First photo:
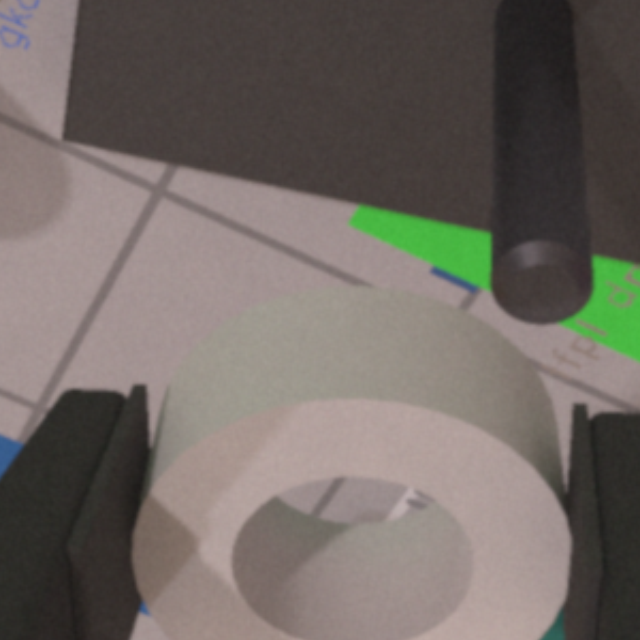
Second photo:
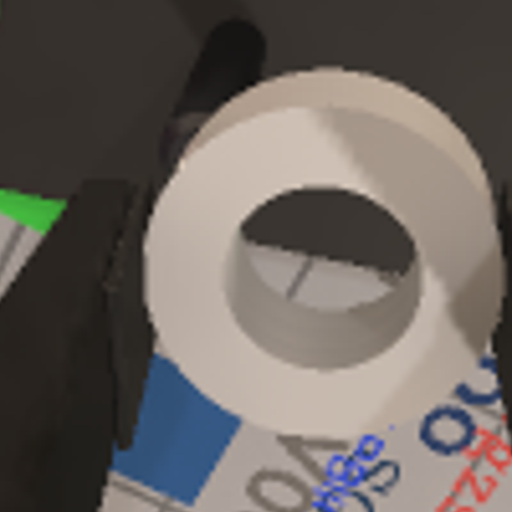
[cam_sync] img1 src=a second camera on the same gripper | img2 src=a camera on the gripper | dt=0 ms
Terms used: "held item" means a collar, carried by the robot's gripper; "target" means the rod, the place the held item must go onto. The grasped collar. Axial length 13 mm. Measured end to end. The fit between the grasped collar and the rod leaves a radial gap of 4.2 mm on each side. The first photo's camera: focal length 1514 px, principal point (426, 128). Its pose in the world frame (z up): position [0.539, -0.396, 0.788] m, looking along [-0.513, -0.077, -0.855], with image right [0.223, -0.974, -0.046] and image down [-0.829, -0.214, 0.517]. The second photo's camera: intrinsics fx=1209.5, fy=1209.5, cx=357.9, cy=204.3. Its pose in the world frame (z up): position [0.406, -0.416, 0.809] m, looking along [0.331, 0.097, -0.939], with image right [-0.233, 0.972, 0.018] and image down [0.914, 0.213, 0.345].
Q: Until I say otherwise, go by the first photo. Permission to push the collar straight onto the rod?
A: Not yet. Swing the collar's back end 3 degrees left, pivoting on its leading end. Shift the collar 1.6 cm right. Then push it straight on.
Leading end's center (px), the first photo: (358, 444)
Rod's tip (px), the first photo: (542, 293)
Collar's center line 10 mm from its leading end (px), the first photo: (354, 532)
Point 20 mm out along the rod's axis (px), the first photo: (547, 437)
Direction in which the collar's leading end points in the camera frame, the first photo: [-0.01, -0.52, 0.86]
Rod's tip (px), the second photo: (199, 157)
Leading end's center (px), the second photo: (331, 227)
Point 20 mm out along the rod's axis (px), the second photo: (178, 216)
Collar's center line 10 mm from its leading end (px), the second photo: (324, 266)
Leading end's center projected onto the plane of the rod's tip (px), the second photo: (331, 161)
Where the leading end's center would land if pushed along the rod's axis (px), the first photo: (377, 285)
